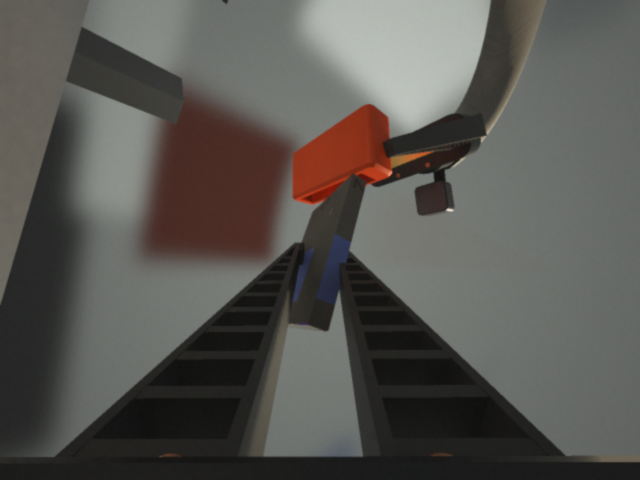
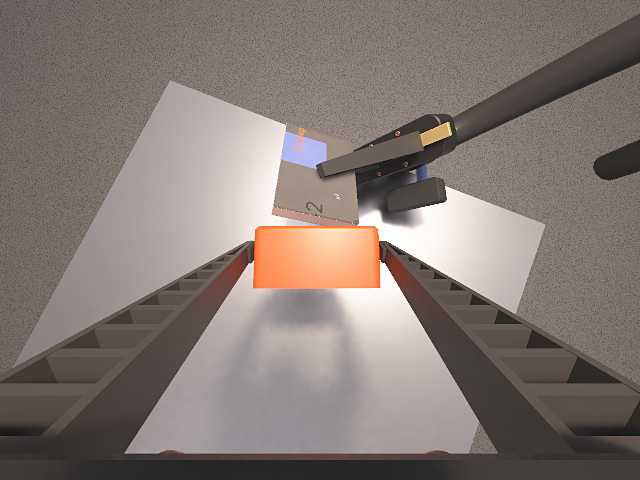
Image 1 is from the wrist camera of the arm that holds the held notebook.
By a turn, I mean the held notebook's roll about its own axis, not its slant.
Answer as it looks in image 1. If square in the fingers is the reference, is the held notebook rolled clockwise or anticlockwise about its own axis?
Clockwise

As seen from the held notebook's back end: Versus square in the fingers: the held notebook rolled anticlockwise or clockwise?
Clockwise
